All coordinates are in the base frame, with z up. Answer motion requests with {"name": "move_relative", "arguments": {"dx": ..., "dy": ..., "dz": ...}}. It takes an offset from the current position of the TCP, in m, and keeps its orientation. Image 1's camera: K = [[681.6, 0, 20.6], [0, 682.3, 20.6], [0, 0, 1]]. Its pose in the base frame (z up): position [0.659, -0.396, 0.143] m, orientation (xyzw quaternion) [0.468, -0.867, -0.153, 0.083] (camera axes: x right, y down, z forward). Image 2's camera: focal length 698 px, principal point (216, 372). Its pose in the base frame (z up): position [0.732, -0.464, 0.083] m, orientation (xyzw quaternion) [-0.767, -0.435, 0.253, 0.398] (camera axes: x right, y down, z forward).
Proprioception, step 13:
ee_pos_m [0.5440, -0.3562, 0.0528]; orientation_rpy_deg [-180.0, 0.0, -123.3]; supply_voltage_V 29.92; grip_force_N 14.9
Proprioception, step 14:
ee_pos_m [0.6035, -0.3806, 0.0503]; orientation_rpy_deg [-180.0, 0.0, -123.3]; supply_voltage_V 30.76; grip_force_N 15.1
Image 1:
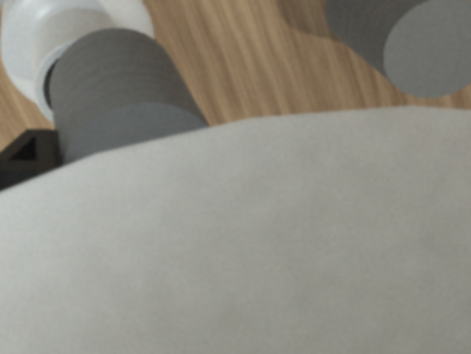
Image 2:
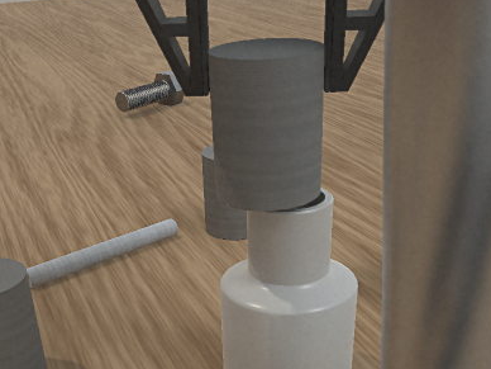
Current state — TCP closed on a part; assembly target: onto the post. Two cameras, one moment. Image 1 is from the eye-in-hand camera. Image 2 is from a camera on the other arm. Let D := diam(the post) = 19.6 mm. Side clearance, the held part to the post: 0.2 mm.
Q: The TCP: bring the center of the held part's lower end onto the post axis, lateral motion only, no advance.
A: {"name": "move_relative", "arguments": {"dx": 0.0019, "dy": 0.0045, "dz": 0.0000}}

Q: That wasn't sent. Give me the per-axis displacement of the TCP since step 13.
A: [0.0595, -0.0244, -0.0025]

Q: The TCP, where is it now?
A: [0.6035, -0.3806, 0.0503]
